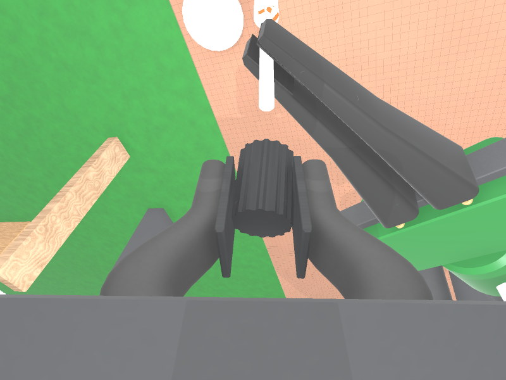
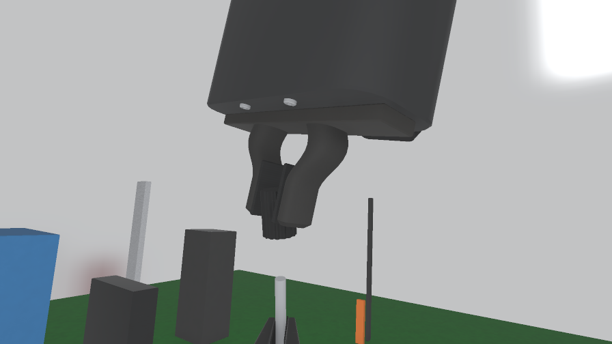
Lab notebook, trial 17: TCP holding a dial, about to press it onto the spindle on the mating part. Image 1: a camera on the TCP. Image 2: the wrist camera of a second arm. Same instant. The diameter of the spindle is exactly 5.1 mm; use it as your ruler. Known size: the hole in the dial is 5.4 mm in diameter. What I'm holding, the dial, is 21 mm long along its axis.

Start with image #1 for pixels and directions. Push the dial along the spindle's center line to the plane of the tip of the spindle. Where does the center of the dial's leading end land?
(266, 105)
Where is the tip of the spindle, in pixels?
(266, 105)
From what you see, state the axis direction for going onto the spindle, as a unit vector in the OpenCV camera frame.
[0.02, -0.84, 0.54]
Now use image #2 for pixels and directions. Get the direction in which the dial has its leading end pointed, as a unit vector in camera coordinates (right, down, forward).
[0.05, 1.00, 0.09]
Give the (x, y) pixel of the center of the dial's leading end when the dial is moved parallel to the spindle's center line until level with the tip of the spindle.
(280, 278)
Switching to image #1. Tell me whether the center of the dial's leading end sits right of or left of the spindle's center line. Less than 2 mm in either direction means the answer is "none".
none
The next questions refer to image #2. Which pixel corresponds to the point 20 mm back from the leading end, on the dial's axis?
(277, 191)
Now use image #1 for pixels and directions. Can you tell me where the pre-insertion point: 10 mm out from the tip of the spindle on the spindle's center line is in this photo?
(266, 128)
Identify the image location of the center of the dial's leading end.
(266, 157)
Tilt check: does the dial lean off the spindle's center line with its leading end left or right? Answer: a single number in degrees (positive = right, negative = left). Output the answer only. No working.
4
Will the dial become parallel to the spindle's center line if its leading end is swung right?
No
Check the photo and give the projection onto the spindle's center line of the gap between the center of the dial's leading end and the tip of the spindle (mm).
21 mm
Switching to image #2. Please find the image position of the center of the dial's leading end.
(279, 234)
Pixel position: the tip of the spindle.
(280, 278)
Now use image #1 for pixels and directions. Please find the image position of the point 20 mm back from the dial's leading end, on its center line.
(261, 220)
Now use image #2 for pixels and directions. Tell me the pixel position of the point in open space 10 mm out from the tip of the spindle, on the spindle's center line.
(280, 258)
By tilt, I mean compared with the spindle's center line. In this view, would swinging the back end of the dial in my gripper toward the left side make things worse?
Yes
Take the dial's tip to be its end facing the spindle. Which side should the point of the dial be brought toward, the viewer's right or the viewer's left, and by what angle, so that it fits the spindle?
The viewer's left, 2°
